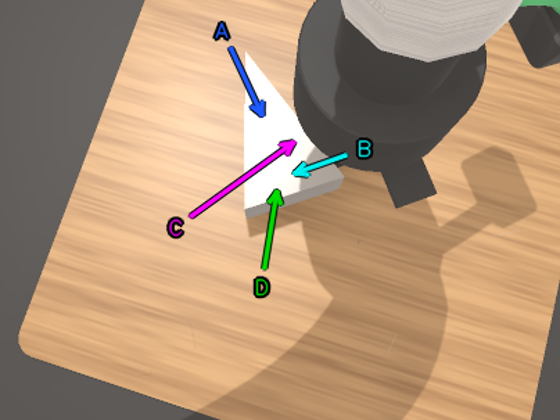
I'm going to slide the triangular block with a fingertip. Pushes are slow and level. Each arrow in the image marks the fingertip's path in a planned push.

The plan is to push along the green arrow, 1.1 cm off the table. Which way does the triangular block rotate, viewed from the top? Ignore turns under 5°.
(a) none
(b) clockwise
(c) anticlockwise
a
